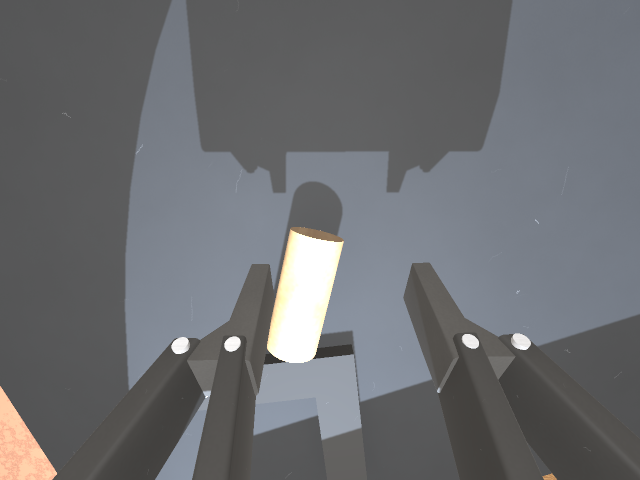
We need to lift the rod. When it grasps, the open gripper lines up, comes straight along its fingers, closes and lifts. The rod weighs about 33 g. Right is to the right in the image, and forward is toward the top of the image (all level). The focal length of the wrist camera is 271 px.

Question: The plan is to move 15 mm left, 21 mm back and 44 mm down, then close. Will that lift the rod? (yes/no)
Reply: yes

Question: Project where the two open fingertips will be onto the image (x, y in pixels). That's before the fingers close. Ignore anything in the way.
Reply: [261, 290] and [357, 289]

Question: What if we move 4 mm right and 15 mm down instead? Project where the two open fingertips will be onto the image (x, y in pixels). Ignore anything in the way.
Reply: [286, 272] and [406, 271]

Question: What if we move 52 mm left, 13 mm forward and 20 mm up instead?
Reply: [112, 267] and [280, 265]

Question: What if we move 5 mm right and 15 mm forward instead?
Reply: [283, 248] and [421, 247]

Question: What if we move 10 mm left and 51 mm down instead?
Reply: [269, 255] and [364, 254]
